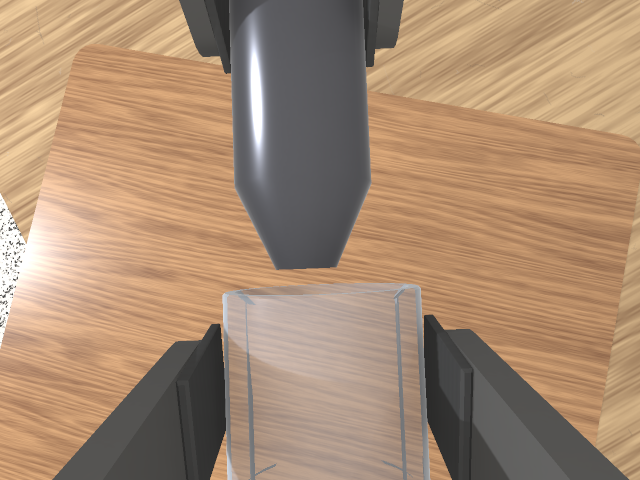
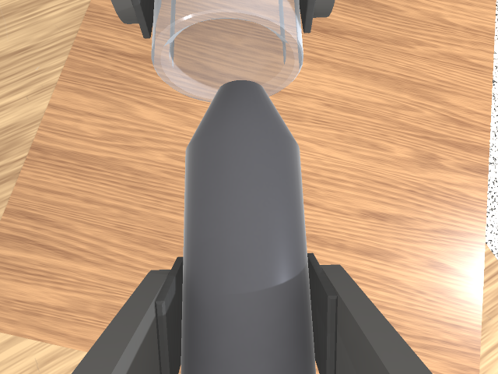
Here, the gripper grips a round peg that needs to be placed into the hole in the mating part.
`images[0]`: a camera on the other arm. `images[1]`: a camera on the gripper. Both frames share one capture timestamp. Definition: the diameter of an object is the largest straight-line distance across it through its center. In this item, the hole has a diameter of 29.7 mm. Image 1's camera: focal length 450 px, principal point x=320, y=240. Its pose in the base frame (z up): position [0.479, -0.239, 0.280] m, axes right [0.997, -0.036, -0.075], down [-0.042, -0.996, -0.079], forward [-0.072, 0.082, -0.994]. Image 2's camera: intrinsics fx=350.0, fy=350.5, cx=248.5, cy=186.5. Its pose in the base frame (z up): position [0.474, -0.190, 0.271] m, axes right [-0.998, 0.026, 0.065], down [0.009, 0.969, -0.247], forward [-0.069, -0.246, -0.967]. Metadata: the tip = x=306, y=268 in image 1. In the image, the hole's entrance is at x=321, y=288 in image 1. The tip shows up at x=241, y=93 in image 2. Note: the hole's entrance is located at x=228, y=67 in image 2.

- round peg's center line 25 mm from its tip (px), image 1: x=302, y=151
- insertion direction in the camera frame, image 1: [0.04, 1.00, -0.05]
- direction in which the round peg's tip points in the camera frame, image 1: [0.04, 1.00, -0.06]
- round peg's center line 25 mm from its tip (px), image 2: x=243, y=182
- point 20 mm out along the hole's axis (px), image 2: x=229, y=139
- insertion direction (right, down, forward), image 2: [-0.03, -0.96, 0.27]
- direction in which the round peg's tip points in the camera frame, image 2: [-0.03, -0.96, 0.27]
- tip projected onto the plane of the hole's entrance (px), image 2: x=240, y=80
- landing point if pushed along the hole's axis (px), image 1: x=307, y=287
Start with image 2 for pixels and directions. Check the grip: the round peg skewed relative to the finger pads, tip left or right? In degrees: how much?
0°
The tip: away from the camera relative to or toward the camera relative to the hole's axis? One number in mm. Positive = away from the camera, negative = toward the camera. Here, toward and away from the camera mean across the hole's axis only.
+6
